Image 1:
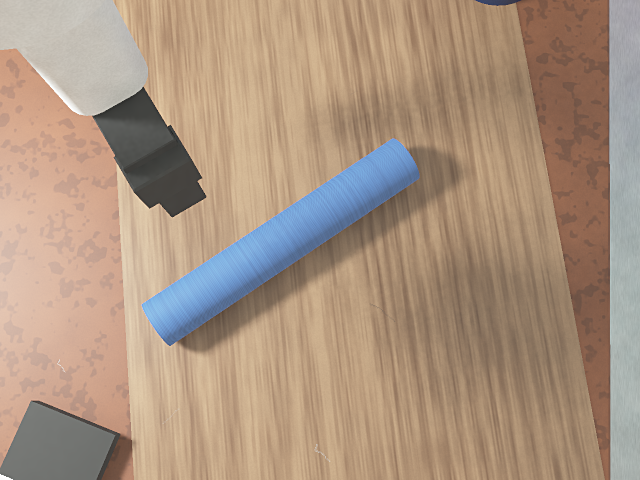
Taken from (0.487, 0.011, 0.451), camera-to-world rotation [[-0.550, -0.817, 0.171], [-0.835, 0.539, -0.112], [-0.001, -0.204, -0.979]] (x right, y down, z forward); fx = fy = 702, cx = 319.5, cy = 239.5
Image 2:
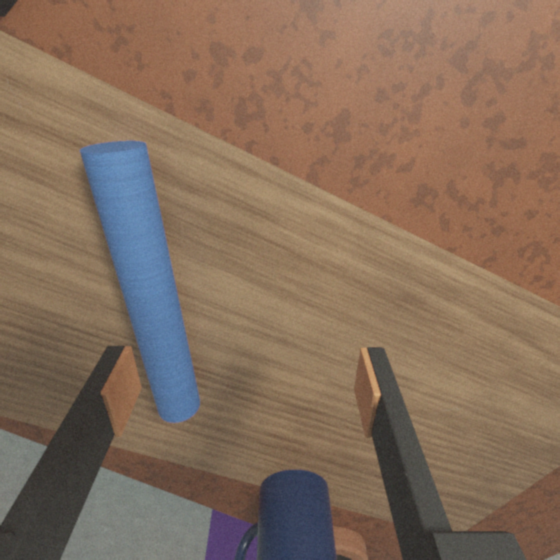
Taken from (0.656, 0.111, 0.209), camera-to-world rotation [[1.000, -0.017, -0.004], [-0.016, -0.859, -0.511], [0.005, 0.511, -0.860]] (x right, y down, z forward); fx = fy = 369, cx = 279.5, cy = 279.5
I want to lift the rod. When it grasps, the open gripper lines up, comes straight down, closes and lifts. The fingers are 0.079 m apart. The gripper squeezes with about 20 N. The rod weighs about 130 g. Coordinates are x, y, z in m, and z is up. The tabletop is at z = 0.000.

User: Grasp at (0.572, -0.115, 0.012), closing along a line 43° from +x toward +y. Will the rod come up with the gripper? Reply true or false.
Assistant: false
